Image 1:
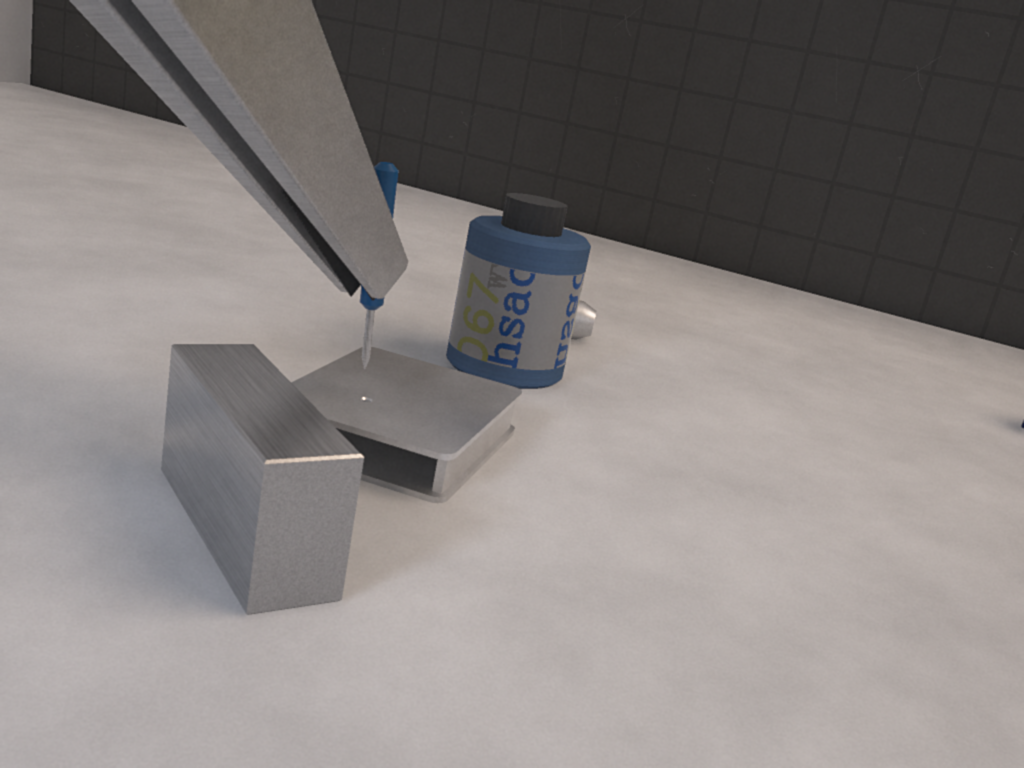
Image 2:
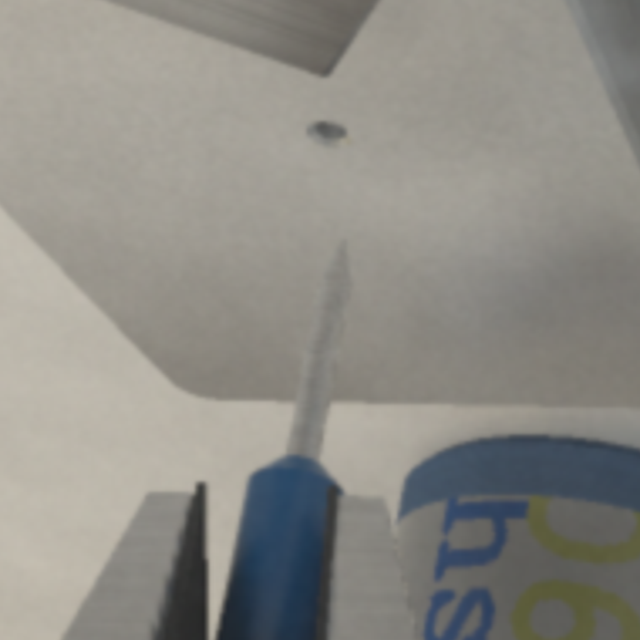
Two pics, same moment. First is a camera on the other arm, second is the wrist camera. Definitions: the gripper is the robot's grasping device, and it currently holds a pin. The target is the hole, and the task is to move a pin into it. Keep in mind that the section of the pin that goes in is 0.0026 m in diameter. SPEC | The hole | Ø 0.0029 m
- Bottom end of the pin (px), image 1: (364, 368)
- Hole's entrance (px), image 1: (366, 399)
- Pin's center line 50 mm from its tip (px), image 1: (381, 212)
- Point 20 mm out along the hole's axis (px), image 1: (375, 340)
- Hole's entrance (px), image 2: (329, 134)
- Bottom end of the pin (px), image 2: (344, 240)
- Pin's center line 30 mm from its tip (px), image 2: (276, 592)
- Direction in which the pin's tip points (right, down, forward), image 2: [0.16, -0.86, 0.49]
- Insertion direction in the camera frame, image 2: [0.19, -0.87, 0.46]
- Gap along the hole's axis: 9 mm
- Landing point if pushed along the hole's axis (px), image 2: (365, 142)
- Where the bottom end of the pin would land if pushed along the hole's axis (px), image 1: (360, 396)
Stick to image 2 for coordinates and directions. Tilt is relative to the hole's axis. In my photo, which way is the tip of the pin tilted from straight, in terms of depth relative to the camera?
Away from the camera
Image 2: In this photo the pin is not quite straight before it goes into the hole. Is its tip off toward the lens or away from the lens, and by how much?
Away from the lens, 2°
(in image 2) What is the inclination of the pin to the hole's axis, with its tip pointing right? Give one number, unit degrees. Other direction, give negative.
-1
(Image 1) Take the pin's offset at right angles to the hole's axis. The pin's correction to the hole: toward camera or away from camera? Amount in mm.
Toward camera, 2 mm.
